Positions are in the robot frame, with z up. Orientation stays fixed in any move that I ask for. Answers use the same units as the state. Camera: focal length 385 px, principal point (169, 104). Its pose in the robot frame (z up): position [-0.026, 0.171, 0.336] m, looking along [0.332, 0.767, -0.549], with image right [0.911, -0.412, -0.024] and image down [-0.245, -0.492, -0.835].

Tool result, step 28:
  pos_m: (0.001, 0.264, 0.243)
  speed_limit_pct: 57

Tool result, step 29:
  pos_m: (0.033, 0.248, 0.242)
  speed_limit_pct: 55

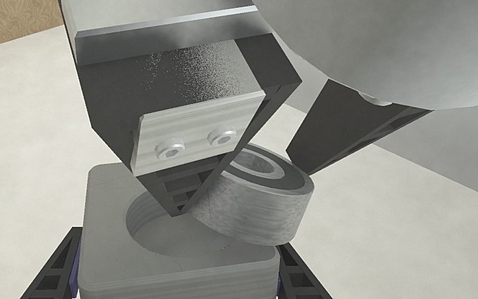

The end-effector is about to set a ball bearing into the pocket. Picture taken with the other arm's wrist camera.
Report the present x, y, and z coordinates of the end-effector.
(0.033, 0.248, 0.242)
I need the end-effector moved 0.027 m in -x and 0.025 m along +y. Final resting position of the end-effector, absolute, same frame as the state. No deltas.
(0.006, 0.273, 0.242)
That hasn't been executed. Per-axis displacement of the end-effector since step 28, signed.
(0.032, -0.016, -0.001)
